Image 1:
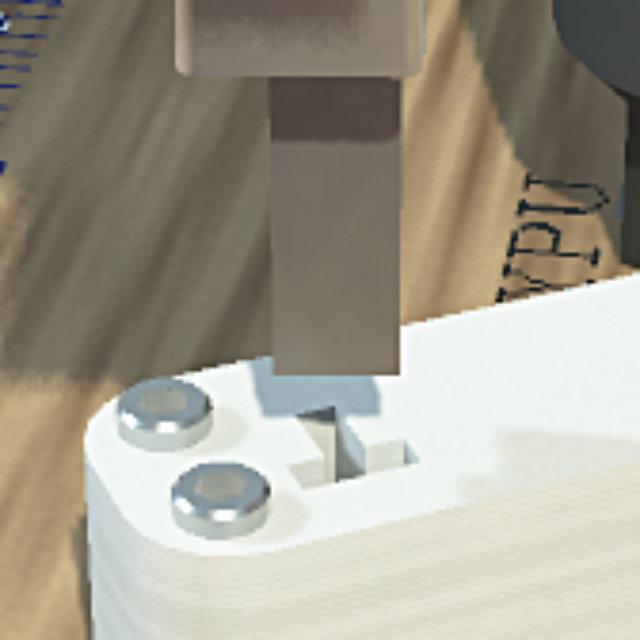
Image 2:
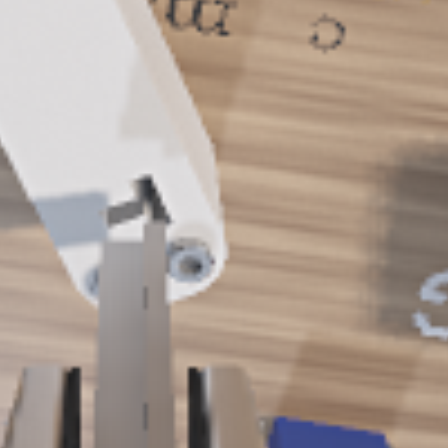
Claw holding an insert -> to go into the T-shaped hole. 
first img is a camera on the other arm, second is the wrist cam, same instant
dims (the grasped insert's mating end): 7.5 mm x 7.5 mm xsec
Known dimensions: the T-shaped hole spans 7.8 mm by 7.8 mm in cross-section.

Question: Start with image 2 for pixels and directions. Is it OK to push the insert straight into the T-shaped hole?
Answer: Not yet. Twist the insert 22° counterclockwise, as seen from its tail end. Then push it straight in.
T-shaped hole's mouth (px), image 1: (338, 442)
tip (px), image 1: (336, 342)
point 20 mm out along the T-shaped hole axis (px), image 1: (337, 155)
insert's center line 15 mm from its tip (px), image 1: (335, 121)
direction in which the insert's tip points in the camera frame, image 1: [-0.02, 0.87, 0.49]
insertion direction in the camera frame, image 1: [-0.02, 0.87, 0.49]
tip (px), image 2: (132, 248)
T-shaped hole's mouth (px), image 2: (132, 209)
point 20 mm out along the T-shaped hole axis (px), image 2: (132, 325)
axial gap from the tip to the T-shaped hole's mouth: 7.3 mm
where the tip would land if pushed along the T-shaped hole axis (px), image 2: (132, 210)
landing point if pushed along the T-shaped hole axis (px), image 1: (336, 443)
